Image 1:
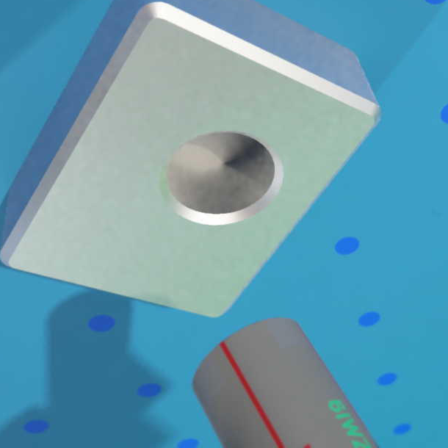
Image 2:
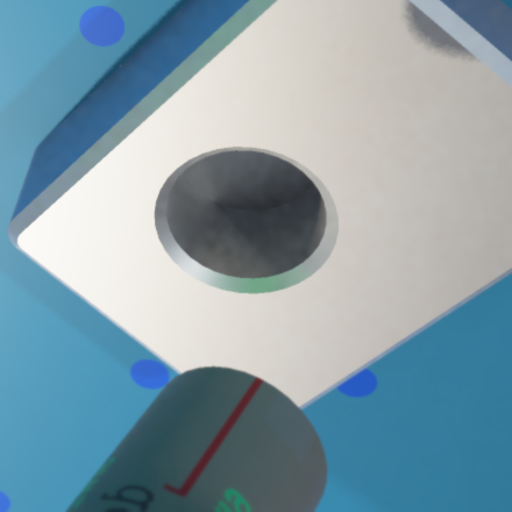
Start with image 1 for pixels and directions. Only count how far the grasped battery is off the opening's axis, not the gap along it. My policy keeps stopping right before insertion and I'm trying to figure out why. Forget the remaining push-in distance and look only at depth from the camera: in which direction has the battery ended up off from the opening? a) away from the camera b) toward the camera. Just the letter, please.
a
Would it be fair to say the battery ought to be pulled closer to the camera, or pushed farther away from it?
pulled
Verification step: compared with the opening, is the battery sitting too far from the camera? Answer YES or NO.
YES
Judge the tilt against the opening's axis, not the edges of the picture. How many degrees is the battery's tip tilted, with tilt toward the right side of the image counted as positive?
-19°
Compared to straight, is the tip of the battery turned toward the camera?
Yes
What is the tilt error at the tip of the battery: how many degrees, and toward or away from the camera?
8° toward the camera
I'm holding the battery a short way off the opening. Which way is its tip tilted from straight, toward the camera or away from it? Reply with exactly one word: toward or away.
toward
